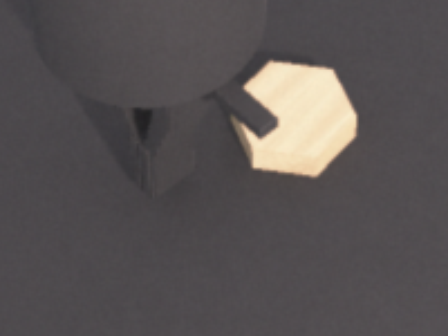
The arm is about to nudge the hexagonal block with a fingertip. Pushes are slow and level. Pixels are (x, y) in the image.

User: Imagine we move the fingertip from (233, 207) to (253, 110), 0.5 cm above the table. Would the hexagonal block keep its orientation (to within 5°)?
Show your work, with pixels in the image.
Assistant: In the image, it goes mostly up.
The center of mass is at (292, 117).
The push's line passes left of the center of mass.
Pushing up, left of the center of mass, turns it clockwise.
Answer: No.
